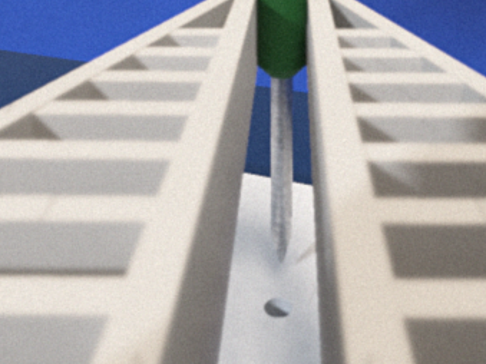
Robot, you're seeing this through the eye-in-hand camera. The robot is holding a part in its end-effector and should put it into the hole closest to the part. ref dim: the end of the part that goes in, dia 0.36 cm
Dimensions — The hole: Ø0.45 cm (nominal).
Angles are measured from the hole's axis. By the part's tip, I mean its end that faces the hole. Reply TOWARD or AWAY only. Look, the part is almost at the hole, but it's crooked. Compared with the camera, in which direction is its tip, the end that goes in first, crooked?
TOWARD
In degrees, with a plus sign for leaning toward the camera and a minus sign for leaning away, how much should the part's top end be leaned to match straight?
+2°
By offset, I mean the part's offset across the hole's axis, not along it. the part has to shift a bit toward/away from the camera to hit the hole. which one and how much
toward, 8.2 mm
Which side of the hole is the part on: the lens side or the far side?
the far side
